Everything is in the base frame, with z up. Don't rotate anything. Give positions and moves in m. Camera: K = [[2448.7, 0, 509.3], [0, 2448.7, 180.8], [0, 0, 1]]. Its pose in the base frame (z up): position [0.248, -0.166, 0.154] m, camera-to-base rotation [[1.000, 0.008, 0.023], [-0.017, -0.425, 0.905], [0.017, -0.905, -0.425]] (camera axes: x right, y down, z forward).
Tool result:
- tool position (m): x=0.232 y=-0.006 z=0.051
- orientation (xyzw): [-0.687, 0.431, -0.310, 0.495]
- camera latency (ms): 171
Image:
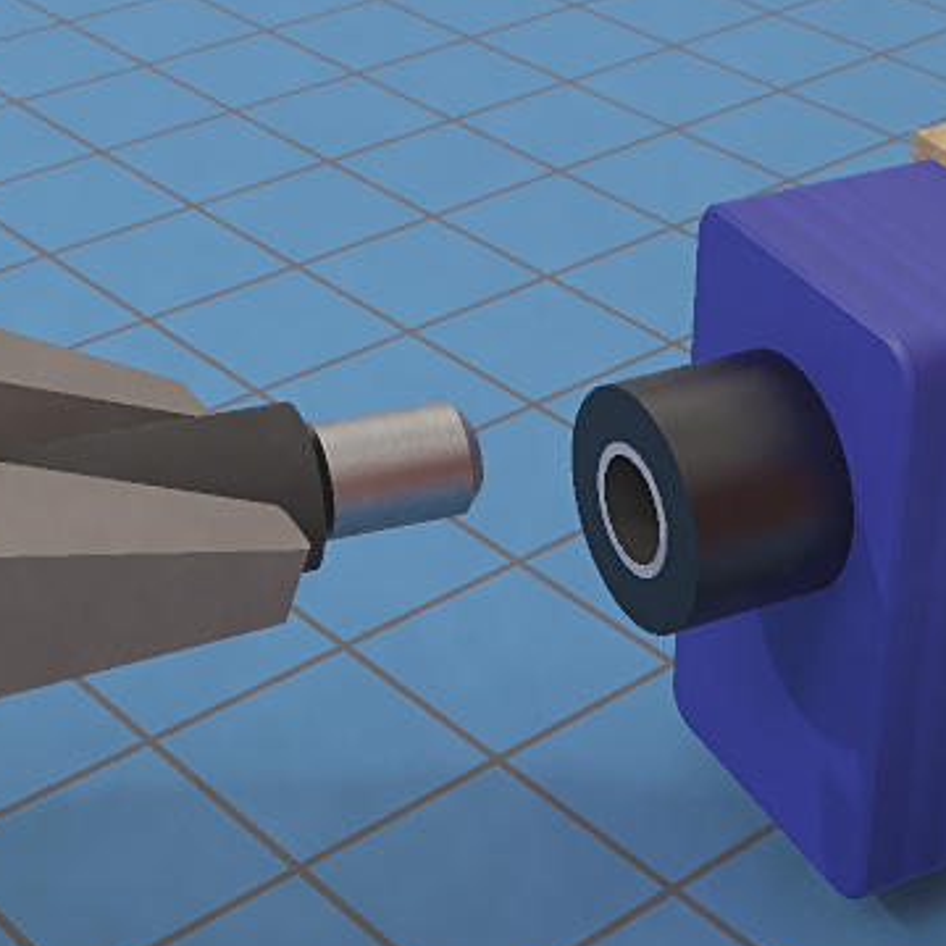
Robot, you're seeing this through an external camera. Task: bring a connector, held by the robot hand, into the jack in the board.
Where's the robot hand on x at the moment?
0.232
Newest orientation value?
[-0.687, 0.431, -0.310, 0.495]
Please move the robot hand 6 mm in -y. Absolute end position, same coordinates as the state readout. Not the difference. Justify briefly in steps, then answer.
Now at x=0.232 y=-0.006 z=0.051
Move by x=0.000 y=-0.006 z=0.000
x: 0.232 + 0.000 = 0.232
y: -0.006 - 0.006 = -0.012
z: 0.051 + 0.000 = 0.051
=> x=0.232 y=-0.012 z=0.051
